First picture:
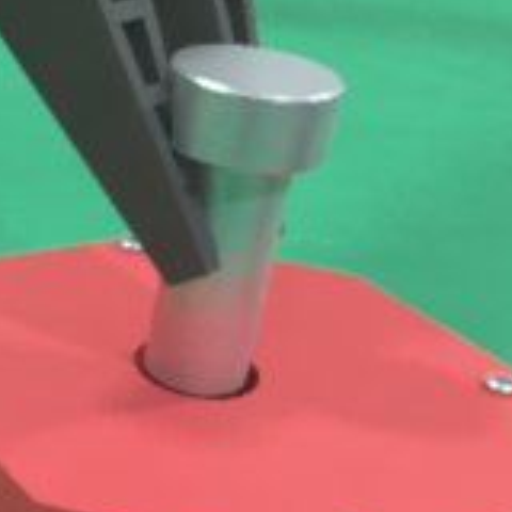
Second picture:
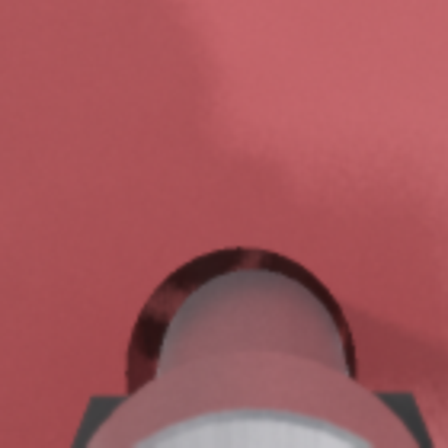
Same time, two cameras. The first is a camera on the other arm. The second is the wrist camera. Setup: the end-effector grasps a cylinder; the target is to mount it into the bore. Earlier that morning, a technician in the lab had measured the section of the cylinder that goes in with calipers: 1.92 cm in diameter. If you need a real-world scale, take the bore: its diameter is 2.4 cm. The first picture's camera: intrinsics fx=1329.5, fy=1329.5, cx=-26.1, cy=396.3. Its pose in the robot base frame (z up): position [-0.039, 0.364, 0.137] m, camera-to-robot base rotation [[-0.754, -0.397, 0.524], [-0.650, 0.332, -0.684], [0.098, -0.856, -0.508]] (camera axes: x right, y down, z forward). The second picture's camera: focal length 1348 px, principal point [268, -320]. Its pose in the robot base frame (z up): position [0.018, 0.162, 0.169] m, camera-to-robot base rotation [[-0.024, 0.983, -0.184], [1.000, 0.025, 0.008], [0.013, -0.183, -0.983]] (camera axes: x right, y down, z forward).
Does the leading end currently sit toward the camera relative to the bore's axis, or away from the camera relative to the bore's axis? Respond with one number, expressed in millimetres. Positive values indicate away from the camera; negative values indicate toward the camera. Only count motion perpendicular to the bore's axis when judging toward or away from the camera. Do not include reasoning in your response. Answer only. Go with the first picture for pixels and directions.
-1.1

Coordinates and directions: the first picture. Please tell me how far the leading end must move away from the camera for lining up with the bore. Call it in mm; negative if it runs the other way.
1.1

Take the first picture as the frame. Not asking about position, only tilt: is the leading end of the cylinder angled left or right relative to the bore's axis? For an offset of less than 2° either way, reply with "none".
none
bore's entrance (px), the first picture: [196, 367]
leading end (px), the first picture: [194, 368]
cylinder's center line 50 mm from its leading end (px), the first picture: [248, 113]
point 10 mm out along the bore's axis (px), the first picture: [206, 320]
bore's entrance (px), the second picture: [241, 369]
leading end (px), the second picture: [252, 368]
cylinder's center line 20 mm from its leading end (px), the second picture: [252, 439]
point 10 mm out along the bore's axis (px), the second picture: [240, 402]
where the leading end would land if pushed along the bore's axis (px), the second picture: [252, 367]
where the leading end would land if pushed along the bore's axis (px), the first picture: [194, 369]
